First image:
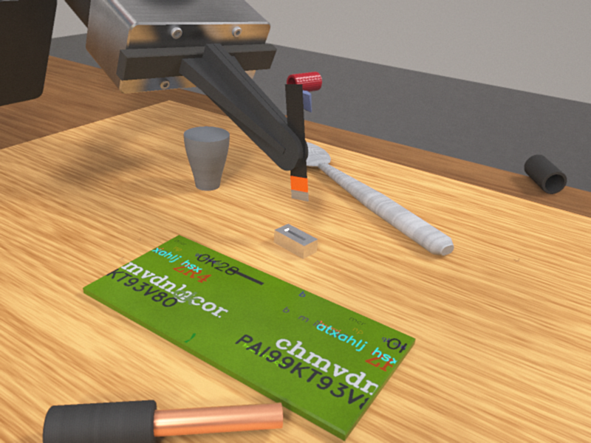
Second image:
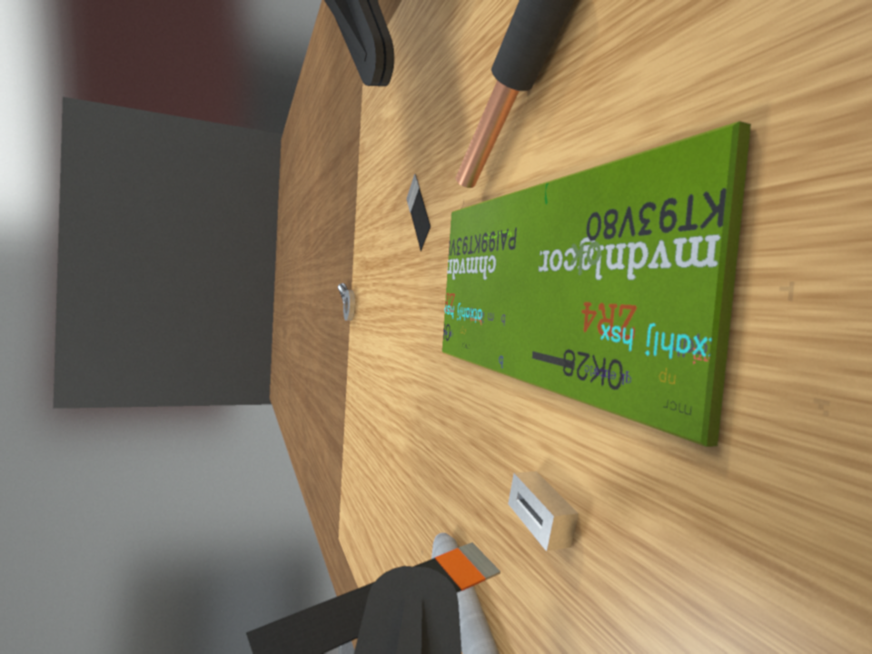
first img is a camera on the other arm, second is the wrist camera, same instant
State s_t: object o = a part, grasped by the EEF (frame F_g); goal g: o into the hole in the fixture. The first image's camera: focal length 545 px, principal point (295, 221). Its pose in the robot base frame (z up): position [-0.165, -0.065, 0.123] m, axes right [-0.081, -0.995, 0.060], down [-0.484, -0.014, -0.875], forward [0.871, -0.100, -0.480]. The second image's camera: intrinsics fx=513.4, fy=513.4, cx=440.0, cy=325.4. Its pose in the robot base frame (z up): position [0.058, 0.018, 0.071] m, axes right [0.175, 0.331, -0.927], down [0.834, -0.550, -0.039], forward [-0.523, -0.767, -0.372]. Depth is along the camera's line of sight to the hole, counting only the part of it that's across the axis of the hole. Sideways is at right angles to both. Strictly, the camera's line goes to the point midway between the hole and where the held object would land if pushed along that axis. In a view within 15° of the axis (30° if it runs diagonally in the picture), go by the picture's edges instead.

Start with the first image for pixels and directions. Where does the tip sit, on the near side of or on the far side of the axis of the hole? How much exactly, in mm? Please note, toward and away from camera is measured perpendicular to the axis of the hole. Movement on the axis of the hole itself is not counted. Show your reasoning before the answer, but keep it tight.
The first image: tip at (300, 199), hole at (295, 234)
The second image: tip at (485, 557), hole at (529, 509)
Let g be the gap along the axis, d the offset away from the first image's camera, and s the offset to the right in the first image
s ≈ 0.7 mm
In the first image it looks 15.1 mm out along the axis: 0.87 g + 0.5 d = 15.1
In the second image it looks 8.6 mm across the axis (down is positive): 1.0 d + 0.09 s = 8.6
Solving: g = 12.5 mm, d = 8.5 mm
Answer: 8.5 mm to the far side

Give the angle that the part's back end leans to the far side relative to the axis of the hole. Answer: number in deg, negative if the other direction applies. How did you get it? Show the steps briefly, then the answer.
Tip at (300, 199)
30 mm back along its center line: (296, 129)
If it were straight, that would be at (304, 133)
The difference has a component of 4.9 px to the far side
At about 0.82 px/mm, that's 4.9 / 0.82 = 6.0 mm
Its back end leans asin(6.0 / 30) = 12° that way, so its tip points to the near side
Answer: +12

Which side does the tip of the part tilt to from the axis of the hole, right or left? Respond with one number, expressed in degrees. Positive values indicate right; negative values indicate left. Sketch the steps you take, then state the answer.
Tip at (300, 199)
30 mm back along its center line: (296, 129)
If it were straight, that would be at (304, 133)
The difference has a component of 9.0 px left
At about 2.44 px/mm, that's 9.0 / 2.44 = 3.7 mm
Its back end leans asin(3.7 / 30) = 7° that way, so its tip points right
Answer: +7
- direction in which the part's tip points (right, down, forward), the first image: [0.06, 0.95, 0.29]
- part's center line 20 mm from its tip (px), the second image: (404, 591)
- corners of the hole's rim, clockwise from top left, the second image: (518, 493), (542, 520), (540, 527), (517, 499)
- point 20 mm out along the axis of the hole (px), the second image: (449, 518)
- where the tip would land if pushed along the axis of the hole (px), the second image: (535, 550)
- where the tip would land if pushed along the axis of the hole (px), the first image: (298, 224)

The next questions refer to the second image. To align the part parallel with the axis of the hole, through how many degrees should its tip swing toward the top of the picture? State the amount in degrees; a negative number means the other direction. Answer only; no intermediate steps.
-11

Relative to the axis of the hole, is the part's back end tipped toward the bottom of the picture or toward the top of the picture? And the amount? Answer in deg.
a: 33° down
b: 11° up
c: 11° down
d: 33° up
c
